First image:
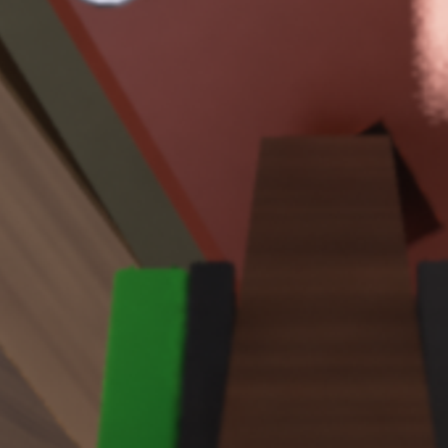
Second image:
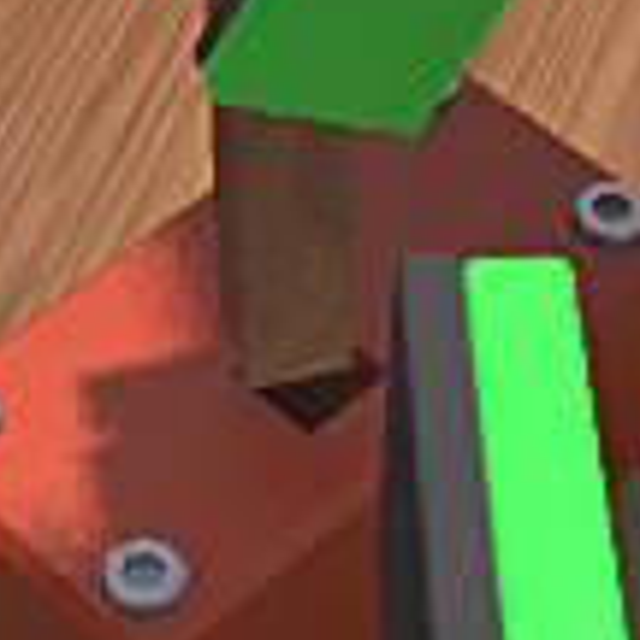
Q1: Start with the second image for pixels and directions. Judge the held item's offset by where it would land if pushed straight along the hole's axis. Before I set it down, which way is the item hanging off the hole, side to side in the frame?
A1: Left
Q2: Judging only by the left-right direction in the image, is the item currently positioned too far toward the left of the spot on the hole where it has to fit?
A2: Yes
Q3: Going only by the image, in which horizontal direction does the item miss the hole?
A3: Leftward
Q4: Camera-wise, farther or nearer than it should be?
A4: Nearer
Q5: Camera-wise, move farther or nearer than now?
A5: Farther
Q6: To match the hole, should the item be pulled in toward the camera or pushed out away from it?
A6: Pushed out
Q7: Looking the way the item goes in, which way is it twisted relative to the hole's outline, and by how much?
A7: Clockwise, 29°
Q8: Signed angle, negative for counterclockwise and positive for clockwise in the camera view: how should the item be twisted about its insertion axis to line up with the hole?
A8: -29°
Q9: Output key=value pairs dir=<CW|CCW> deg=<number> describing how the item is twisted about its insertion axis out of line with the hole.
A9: dir=CW deg=29
